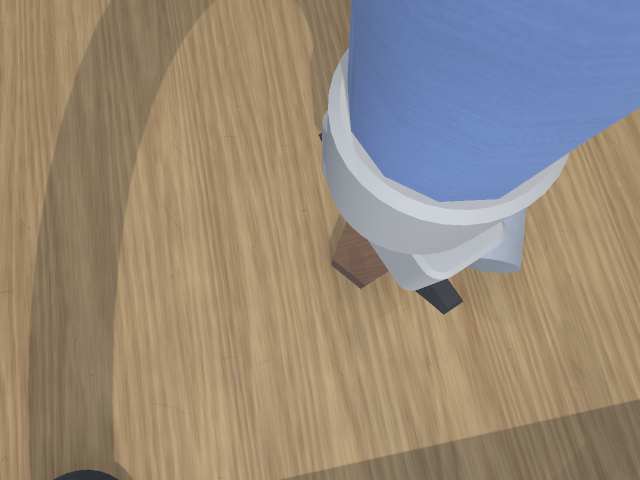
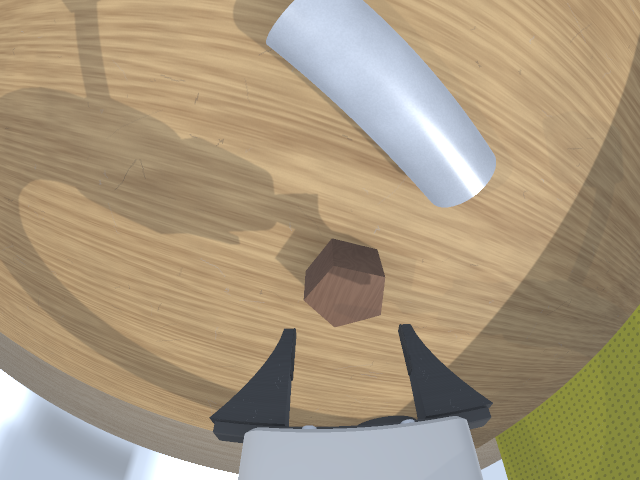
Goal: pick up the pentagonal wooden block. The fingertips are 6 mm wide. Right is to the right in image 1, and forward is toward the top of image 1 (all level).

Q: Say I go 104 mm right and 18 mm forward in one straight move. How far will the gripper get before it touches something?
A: All the way
